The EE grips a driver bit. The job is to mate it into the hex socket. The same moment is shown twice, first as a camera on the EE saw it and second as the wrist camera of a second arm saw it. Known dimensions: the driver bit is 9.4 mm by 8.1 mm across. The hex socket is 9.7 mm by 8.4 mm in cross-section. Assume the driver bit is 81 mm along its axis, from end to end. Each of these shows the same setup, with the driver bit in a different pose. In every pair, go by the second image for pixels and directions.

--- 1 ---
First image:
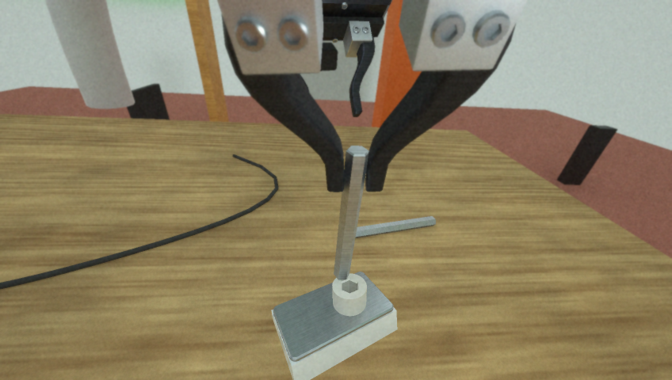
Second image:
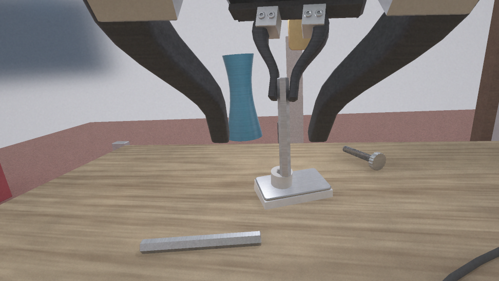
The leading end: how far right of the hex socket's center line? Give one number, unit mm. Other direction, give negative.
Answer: +3.2

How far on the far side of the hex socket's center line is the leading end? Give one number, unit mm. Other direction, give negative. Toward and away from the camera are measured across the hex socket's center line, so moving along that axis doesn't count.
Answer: -8.3

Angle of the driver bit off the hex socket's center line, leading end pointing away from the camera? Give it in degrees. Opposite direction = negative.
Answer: -14

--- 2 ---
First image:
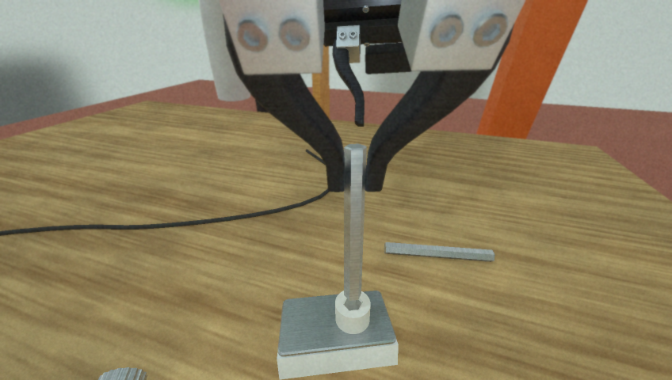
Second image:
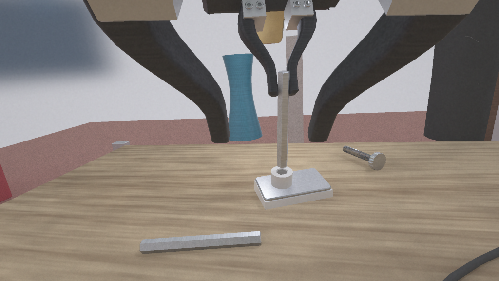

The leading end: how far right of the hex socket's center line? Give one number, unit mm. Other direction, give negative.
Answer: +0.1

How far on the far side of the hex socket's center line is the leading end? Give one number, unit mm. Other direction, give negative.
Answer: 0.0

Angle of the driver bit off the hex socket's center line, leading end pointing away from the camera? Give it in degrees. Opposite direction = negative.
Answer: 0

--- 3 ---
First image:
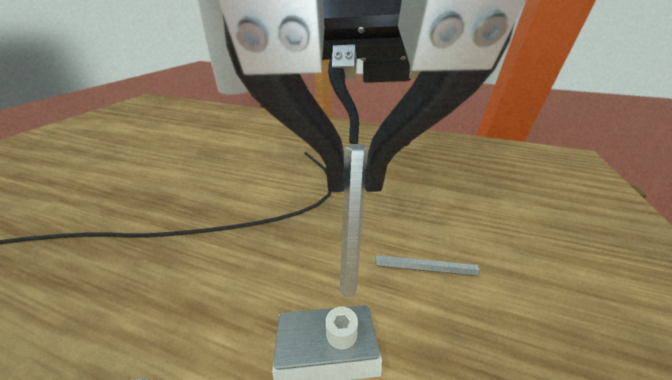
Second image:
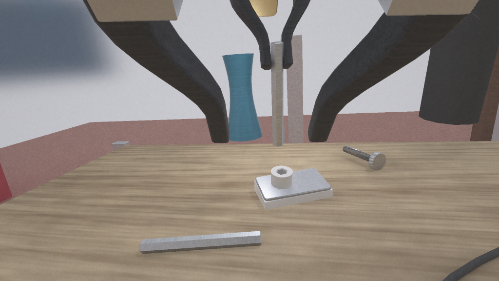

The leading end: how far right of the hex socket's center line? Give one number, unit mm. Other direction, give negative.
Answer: -3.7

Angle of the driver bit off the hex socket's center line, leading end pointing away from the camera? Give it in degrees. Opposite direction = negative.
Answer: +2
